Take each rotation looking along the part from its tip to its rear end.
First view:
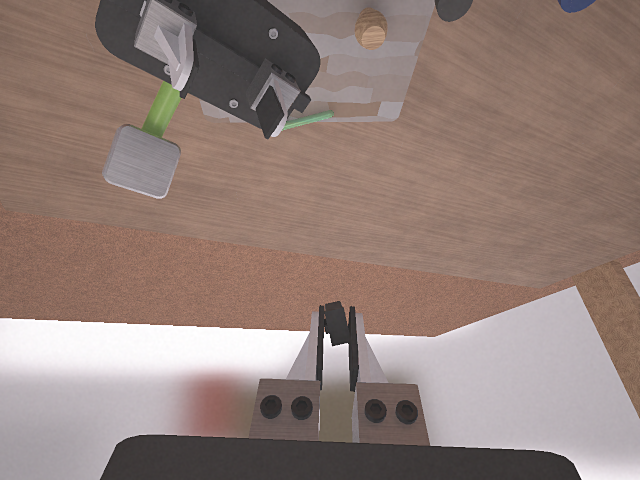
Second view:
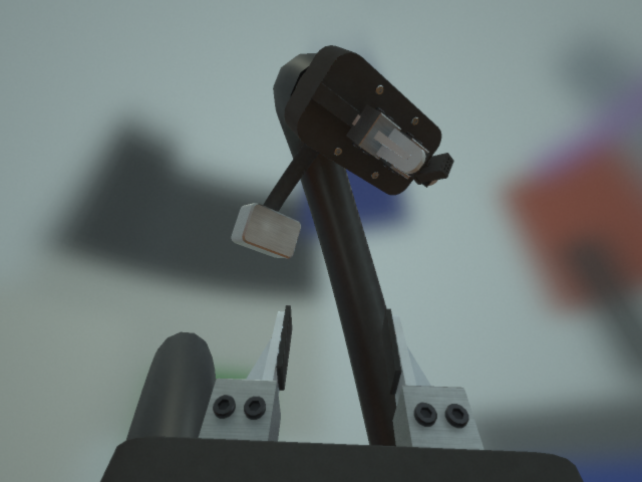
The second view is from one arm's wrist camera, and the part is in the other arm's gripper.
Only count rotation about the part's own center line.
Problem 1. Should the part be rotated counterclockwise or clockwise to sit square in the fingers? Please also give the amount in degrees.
14° counterclockwise
